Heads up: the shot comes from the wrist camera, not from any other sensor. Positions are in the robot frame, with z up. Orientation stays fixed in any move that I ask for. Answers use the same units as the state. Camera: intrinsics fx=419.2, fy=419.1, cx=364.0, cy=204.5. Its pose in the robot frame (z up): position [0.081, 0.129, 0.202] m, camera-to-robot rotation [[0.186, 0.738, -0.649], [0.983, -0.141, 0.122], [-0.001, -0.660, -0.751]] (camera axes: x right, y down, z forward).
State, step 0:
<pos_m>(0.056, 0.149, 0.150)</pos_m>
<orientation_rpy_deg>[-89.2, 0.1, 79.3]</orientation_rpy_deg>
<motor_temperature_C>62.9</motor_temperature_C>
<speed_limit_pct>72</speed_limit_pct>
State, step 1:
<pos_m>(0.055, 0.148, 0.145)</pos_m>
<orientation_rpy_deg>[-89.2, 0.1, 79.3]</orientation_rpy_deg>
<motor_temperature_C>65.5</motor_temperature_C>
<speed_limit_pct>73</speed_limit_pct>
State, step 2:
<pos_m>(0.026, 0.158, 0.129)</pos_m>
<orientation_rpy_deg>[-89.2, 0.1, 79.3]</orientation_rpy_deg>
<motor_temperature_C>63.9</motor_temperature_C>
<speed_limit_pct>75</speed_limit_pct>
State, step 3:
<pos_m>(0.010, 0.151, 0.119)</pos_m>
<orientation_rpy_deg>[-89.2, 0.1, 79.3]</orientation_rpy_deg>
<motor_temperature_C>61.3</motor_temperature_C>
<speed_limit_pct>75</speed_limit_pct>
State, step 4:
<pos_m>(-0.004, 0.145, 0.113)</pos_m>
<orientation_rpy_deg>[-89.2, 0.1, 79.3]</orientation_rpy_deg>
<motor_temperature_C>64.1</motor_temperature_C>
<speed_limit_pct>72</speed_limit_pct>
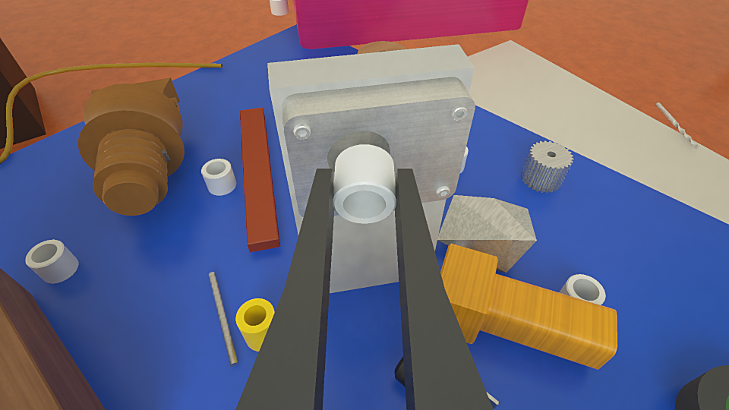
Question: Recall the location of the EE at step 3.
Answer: (0.010, 0.151, 0.119)
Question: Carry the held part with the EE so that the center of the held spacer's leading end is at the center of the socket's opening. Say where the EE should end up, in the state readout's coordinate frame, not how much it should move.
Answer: (-0.013, 0.145, 0.109)
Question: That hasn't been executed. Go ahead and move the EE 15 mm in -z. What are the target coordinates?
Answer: (-0.004, 0.145, 0.098)
